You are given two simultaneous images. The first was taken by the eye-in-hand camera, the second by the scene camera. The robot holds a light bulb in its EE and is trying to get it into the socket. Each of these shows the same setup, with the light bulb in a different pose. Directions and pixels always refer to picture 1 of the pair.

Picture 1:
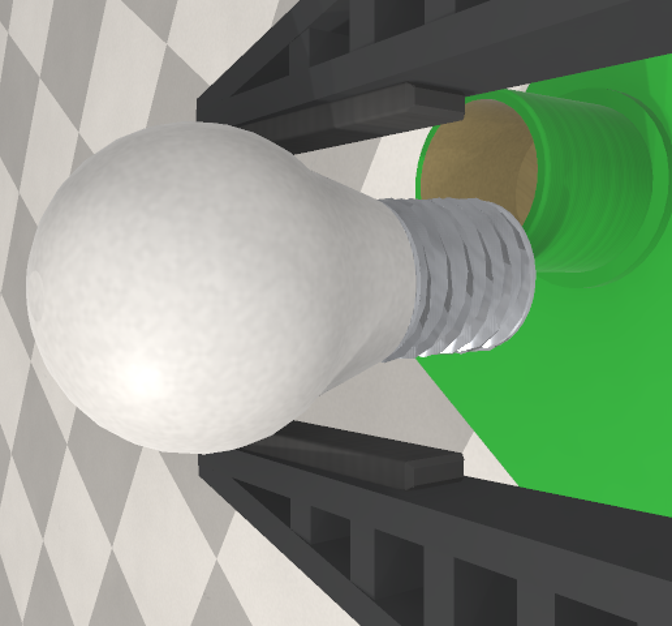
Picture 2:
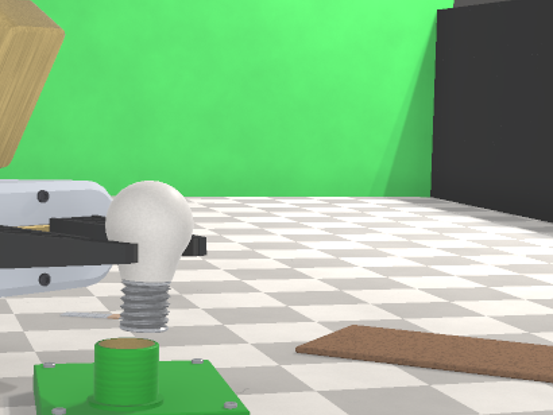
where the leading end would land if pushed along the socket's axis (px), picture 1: [497, 275]
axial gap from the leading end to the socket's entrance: 2.8 mm

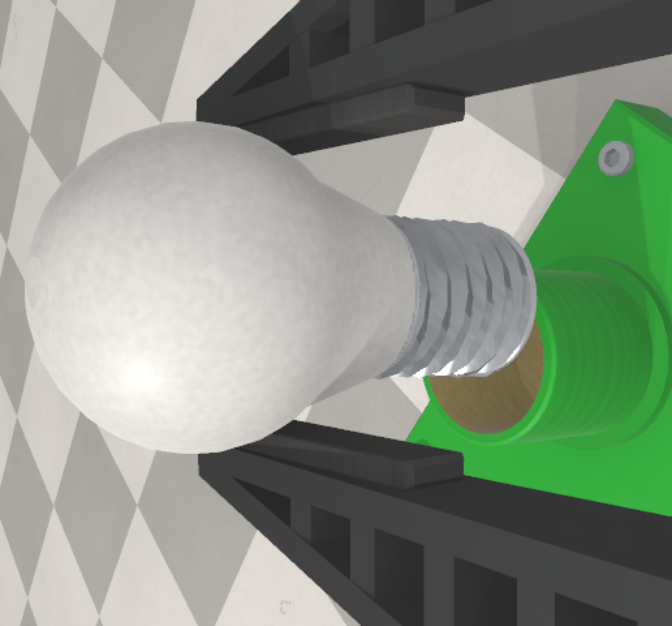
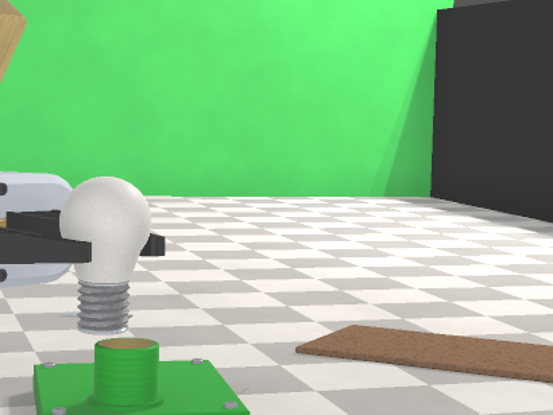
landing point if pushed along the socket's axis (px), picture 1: [511, 300]
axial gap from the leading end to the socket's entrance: 4.9 mm

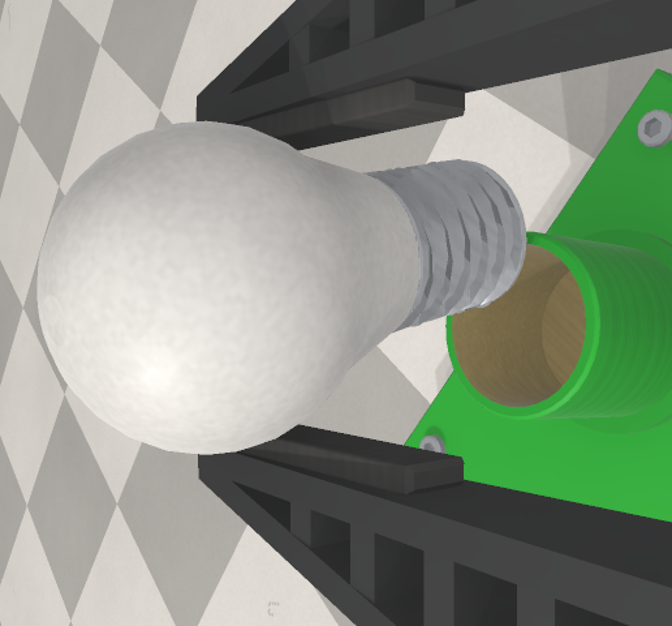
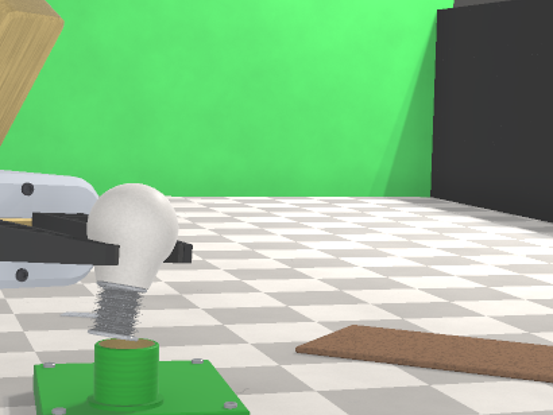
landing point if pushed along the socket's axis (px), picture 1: [491, 236]
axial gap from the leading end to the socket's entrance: 3.9 mm

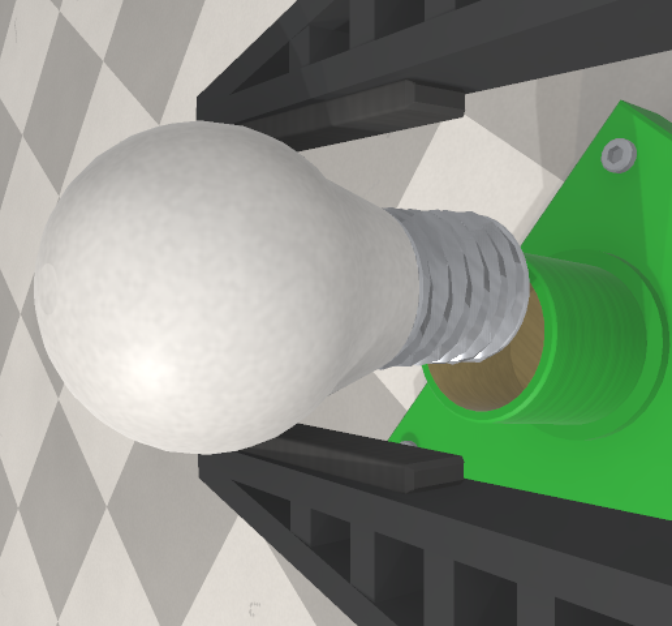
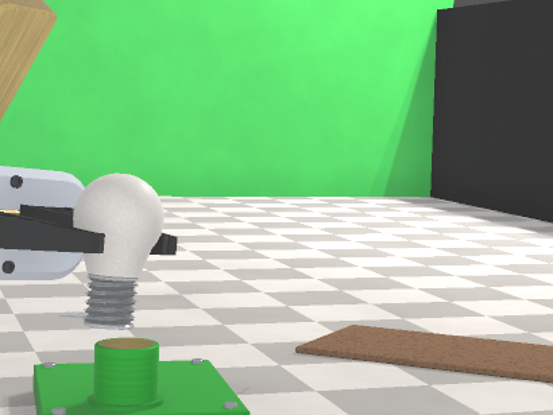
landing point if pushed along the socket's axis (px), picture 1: [505, 292]
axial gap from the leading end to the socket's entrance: 5.8 mm

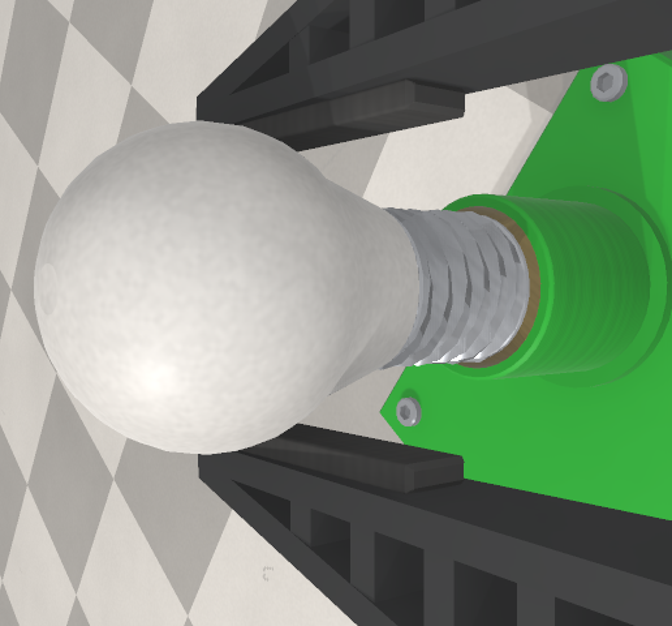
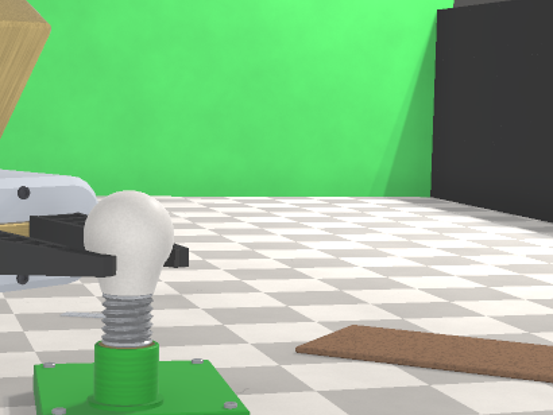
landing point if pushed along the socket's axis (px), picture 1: [472, 287]
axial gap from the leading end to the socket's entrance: 0.2 mm

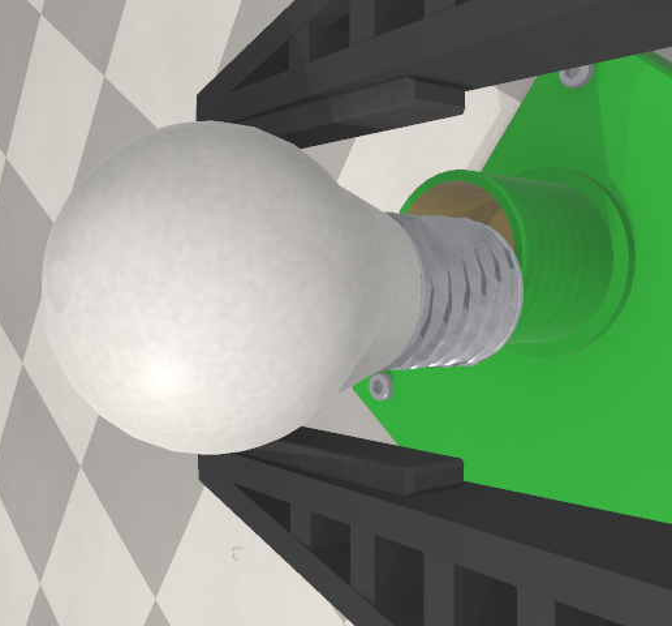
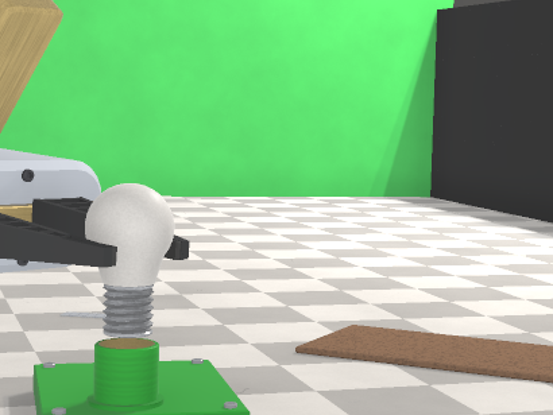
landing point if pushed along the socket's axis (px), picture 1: [476, 292]
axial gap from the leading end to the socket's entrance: 2.2 mm
